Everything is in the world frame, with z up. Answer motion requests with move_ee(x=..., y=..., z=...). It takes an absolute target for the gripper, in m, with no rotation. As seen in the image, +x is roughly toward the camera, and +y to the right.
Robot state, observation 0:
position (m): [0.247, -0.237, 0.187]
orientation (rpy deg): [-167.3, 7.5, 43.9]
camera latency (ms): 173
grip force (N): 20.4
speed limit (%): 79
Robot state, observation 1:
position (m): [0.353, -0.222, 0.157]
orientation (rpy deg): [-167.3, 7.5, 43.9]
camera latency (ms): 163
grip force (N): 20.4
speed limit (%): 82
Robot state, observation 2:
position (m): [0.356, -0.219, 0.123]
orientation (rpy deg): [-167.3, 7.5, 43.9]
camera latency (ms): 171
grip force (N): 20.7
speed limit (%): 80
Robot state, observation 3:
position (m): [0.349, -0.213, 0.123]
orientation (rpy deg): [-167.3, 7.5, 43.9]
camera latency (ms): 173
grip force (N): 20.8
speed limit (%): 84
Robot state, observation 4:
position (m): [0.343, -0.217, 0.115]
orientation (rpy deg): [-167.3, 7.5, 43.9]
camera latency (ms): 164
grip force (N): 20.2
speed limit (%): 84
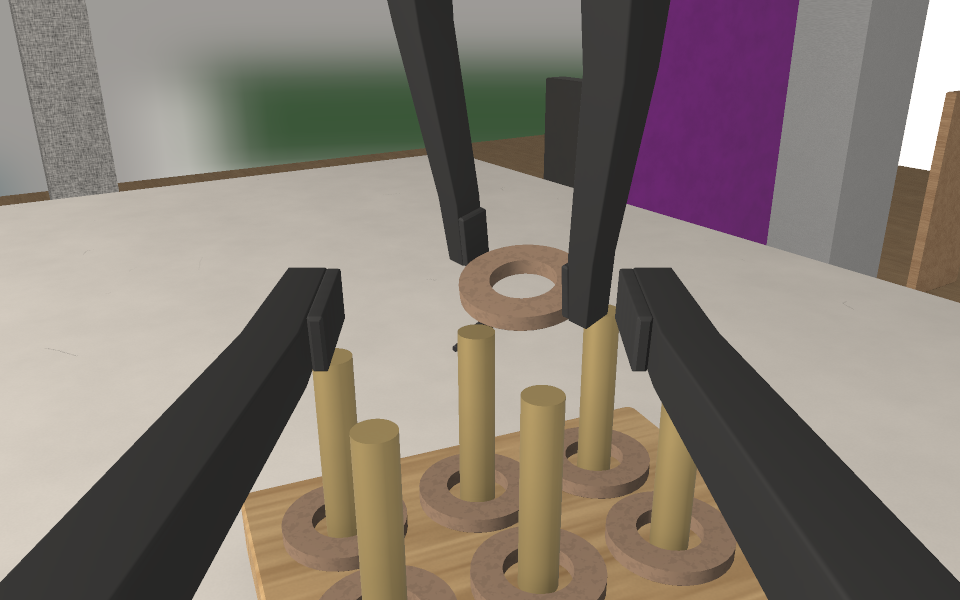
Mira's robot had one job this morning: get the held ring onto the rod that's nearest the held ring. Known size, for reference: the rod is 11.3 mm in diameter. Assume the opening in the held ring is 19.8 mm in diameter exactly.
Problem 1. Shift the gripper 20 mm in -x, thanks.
move_ee(x=0.323, y=-0.217, z=0.115)
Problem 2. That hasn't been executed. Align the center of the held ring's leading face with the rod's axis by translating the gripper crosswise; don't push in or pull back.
move_ee(x=0.343, y=-0.231, z=0.115)
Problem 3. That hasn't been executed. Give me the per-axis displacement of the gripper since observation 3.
[-0.006, -0.004, -0.008]
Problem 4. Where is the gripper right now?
[0.343, -0.217, 0.115]
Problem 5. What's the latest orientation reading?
[-167.3, 7.5, 43.9]
